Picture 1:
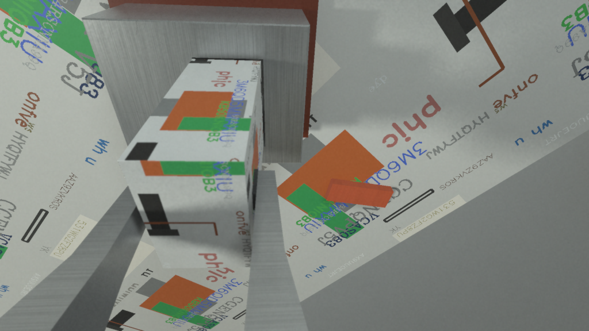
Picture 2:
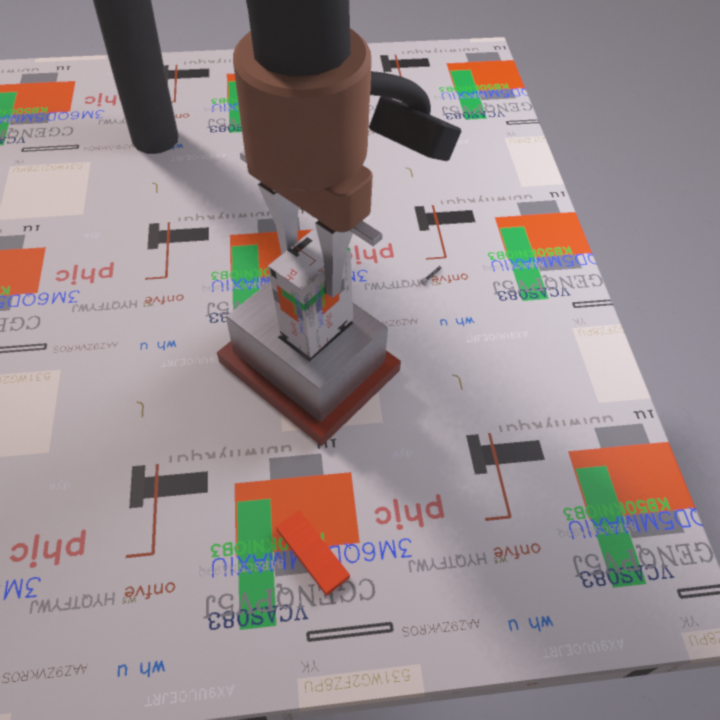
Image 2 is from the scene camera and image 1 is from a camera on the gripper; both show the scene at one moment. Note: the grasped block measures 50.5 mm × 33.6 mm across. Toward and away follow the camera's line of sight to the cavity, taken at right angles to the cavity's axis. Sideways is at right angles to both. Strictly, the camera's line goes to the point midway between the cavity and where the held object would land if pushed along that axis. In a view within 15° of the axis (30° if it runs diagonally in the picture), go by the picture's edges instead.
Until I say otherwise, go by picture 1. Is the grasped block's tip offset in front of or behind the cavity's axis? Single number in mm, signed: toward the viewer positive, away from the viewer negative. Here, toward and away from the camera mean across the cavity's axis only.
1.4
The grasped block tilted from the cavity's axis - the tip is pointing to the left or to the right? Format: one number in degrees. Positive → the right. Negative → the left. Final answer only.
0.5
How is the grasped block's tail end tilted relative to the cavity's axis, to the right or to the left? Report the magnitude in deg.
0.5° left
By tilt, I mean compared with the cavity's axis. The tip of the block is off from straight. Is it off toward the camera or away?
toward
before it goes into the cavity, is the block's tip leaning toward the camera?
yes
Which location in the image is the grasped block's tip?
[231, 106]
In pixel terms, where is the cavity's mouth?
[232, 106]
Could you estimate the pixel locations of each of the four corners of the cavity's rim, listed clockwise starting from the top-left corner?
[191, 57], [263, 59], [265, 146], [206, 146]
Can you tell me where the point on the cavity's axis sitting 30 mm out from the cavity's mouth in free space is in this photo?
[225, 133]
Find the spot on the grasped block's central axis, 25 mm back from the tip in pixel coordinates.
[224, 130]
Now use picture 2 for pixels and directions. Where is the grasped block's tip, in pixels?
[317, 326]
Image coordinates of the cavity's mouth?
[315, 330]
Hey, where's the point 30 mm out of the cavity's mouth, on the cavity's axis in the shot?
[314, 306]
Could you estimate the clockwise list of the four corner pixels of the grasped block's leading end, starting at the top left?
[280, 334], [323, 297], [353, 318], [310, 357]
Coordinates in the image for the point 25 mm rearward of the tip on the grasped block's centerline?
[315, 307]
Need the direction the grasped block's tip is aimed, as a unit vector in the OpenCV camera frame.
[0.02, 0.56, 0.83]
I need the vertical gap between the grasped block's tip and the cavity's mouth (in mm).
3.1
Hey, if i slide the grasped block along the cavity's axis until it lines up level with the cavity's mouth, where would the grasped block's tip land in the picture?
[317, 329]
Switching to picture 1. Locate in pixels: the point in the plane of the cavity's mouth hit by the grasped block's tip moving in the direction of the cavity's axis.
[232, 104]
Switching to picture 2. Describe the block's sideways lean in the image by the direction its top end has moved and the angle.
Left, 2.2°
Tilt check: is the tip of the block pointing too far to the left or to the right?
right
